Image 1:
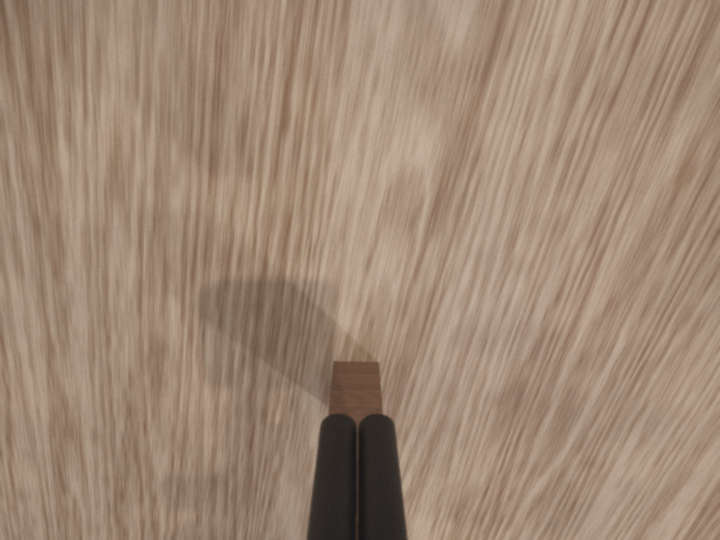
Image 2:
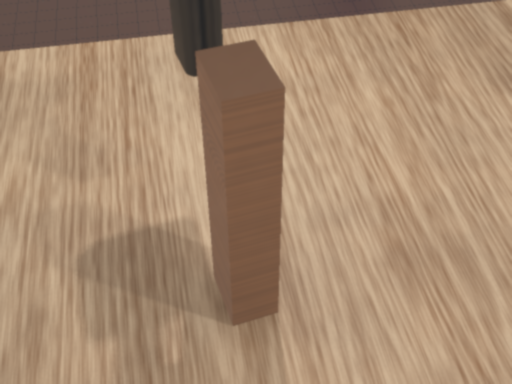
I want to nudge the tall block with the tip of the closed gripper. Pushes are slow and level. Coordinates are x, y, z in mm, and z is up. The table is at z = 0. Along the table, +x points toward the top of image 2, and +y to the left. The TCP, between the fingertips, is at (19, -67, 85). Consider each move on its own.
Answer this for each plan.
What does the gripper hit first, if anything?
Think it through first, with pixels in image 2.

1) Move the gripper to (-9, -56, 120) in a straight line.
Path of the gripper's tip: (199, 61) to (150, 22)
Height above the table: 85 mm to 120 mm
Nothing is in the way.
Answer: Nothing

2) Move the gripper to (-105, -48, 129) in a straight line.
Path of the gripper's tip: (199, 61) to (55, 233)
Height above the table: 85 mm to 129 mm
After 33 mm, a finger hits the tall block at (198, 78).
Answer: The tall block

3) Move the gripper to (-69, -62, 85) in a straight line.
Path of the gripper's tip: (199, 61) to (161, 238)
Height above the table: 85 mm to 85 mm
After 28 mm, a finger hits the tall block at (202, 51).
Answer: The tall block
